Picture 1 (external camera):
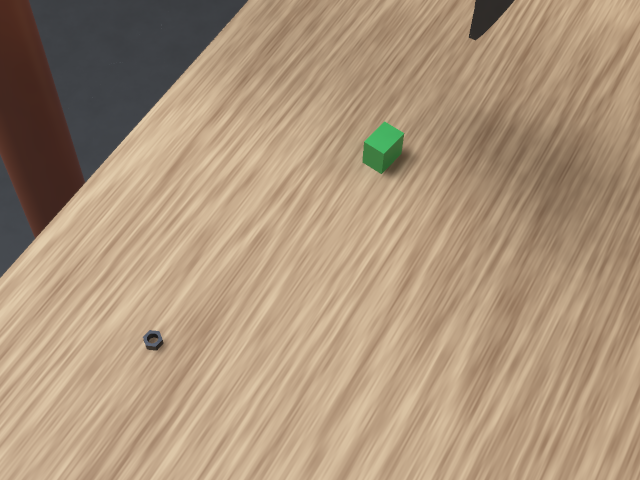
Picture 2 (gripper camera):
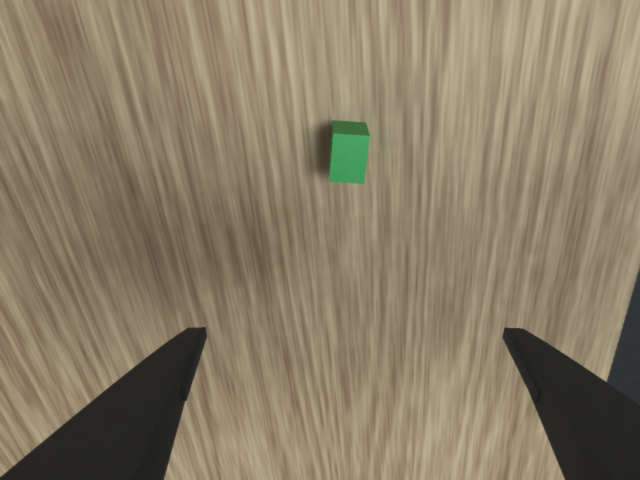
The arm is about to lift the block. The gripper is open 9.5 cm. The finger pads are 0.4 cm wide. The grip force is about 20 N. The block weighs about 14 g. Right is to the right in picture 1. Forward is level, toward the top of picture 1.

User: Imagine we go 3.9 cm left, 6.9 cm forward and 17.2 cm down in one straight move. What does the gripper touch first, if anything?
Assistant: The table
